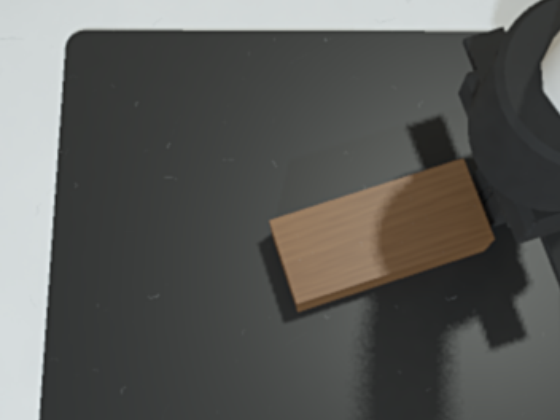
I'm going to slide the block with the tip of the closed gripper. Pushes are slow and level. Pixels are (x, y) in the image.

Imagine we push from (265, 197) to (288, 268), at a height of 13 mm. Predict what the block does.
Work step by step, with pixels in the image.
In the image, it goes mostly down.
The center of mass is at (379, 236).
The push's line passes left of the center of mass.
Pushing down, left of the center of mass, turns it counterclockwise.
Answer: It slides, and turns counterclockwise by about 30° (seen from above).
